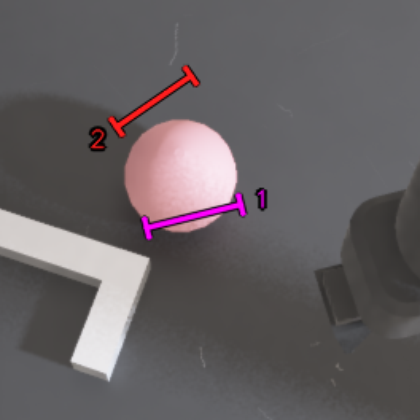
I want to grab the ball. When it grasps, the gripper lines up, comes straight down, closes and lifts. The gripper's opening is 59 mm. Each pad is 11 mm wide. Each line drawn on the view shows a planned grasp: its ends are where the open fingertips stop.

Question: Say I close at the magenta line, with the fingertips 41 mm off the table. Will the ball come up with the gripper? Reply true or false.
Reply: false
